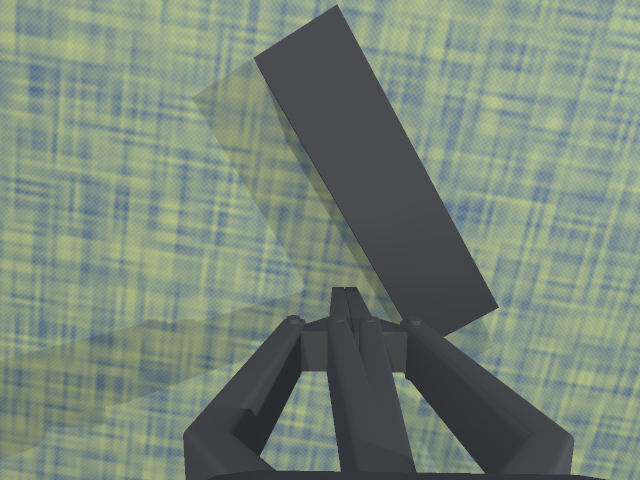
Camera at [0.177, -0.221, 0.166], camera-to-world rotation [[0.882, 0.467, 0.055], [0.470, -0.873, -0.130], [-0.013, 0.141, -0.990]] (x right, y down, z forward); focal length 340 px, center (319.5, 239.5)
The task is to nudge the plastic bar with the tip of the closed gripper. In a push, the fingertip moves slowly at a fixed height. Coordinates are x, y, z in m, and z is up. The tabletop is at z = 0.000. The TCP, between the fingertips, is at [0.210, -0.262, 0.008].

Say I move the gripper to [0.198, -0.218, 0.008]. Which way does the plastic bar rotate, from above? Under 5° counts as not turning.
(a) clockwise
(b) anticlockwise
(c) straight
b

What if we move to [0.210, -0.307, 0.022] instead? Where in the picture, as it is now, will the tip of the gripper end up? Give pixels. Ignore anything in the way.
[299, 393]

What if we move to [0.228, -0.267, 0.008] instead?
[371, 326]

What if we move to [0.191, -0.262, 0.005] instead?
[309, 281]

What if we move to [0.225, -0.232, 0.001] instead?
[400, 259]

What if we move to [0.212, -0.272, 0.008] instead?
[338, 319]
